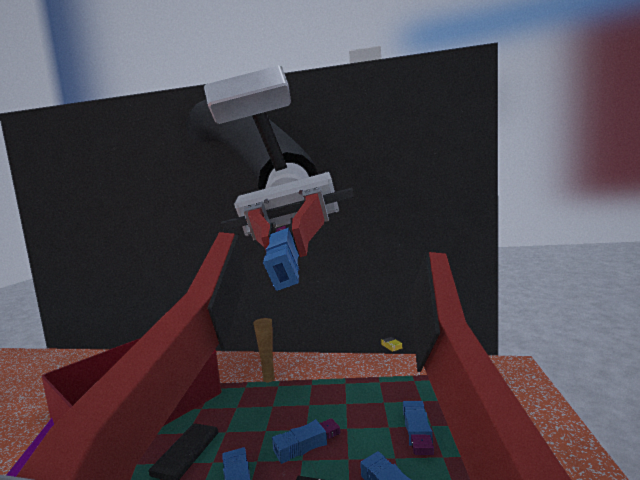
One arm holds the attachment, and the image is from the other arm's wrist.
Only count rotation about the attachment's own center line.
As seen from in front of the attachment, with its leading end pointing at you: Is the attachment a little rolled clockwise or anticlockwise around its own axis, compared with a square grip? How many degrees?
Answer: anticlockwise, 6°
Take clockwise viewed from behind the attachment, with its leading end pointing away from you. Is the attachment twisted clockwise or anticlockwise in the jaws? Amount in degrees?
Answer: clockwise, 6°
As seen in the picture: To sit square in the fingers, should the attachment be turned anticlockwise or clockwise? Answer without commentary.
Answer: clockwise
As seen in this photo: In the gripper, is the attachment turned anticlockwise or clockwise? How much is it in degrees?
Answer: anticlockwise, 6°
